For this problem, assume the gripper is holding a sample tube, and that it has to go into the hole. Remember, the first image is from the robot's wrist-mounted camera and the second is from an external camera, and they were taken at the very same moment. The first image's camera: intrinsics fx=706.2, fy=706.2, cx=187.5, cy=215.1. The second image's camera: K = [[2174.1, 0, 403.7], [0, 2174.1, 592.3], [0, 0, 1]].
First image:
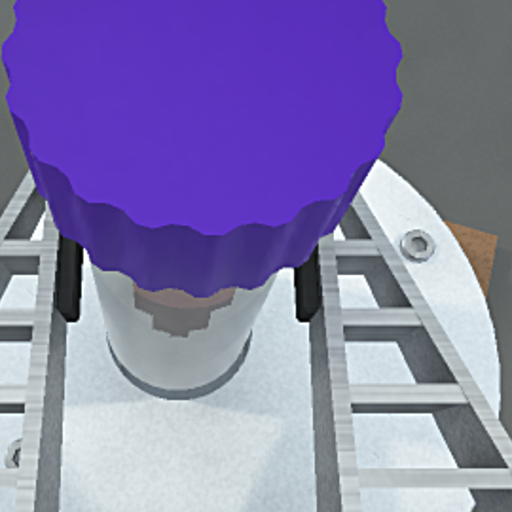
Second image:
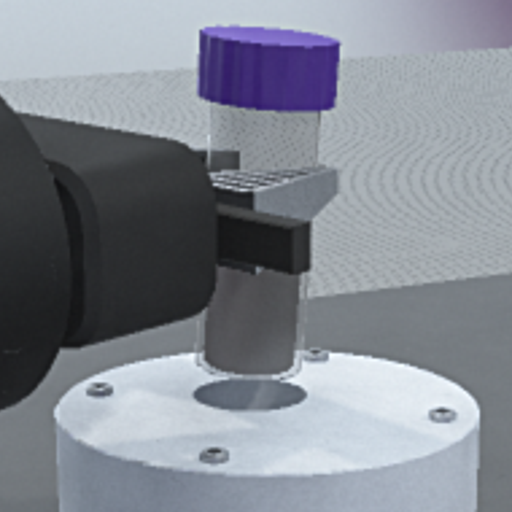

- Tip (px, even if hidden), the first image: [177, 319]
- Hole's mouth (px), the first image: [179, 325]
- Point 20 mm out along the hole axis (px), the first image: [177, 297]
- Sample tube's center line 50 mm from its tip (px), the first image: [190, 188]
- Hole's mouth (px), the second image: [250, 394]
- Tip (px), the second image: [248, 368]
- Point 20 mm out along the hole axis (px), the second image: [249, 308]
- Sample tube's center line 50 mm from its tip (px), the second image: [263, 145]
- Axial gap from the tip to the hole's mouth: 6.1 mm
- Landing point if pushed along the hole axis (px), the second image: [248, 394]
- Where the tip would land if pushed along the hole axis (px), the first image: [177, 326]
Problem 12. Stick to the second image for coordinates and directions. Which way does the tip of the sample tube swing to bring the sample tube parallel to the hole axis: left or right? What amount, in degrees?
Right, 4°
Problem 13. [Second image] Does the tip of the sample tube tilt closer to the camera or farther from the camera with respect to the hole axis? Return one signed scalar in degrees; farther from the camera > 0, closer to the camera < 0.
-1
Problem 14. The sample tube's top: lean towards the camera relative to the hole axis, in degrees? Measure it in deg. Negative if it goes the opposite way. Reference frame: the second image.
-1
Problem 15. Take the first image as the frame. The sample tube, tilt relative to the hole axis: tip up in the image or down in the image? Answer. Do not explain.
Down
